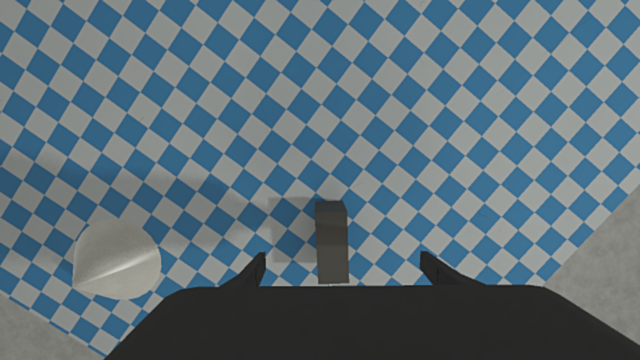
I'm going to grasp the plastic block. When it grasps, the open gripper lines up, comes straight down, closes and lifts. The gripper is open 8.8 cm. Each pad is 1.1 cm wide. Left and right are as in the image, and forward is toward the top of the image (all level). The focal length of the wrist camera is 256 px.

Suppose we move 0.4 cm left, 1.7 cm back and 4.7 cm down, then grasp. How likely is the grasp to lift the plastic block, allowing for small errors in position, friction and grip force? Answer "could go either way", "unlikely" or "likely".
likely
